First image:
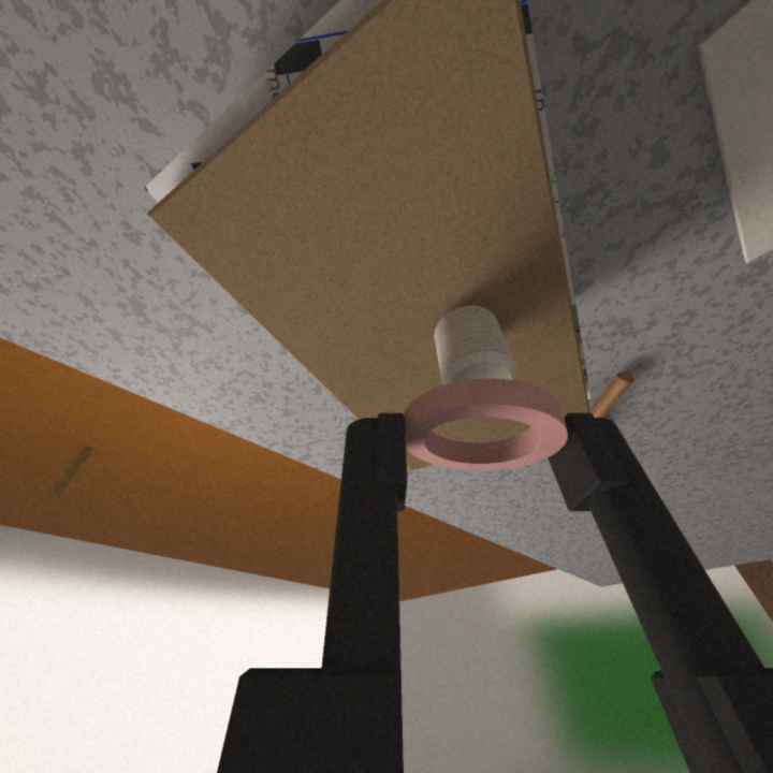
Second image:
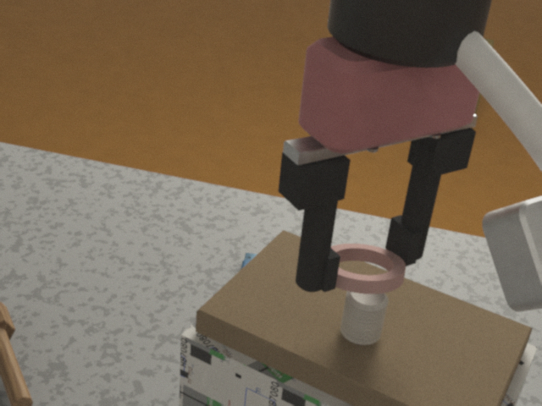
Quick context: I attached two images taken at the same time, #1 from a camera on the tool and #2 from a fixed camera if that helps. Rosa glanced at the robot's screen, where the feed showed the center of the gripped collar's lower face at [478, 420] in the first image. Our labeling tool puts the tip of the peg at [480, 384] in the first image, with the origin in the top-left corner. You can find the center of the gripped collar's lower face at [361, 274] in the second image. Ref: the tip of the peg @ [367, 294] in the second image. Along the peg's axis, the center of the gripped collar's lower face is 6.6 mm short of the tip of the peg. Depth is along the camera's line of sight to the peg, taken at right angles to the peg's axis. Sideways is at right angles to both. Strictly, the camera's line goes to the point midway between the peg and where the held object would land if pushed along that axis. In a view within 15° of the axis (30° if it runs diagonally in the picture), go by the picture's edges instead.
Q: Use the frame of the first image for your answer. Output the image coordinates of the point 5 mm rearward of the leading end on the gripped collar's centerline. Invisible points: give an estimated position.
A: [479, 436]
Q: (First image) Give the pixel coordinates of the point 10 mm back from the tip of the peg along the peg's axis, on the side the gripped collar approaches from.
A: [488, 412]
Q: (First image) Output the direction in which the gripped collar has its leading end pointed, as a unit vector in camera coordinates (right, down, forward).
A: [0.09, -0.83, 0.55]
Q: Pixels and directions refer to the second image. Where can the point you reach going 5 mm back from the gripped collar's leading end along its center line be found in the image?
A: [362, 264]
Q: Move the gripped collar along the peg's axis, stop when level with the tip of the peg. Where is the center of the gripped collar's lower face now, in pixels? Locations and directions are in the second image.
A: [359, 284]
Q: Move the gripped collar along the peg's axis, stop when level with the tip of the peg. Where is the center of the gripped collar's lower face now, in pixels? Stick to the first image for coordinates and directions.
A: [473, 402]
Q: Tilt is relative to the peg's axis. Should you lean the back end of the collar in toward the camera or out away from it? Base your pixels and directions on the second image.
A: toward
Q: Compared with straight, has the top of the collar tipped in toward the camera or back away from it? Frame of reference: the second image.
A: It has tipped 11 degrees back away from the camera.
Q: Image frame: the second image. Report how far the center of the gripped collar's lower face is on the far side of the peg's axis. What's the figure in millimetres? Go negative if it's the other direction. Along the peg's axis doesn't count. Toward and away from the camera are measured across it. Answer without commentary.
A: 6
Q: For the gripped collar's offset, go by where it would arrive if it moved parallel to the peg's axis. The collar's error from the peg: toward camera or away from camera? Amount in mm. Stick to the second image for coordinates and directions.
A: Away from camera, 6 mm.
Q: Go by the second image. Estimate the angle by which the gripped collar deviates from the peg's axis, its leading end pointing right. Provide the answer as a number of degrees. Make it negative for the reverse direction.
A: 3
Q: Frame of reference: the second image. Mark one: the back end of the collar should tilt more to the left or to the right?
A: right
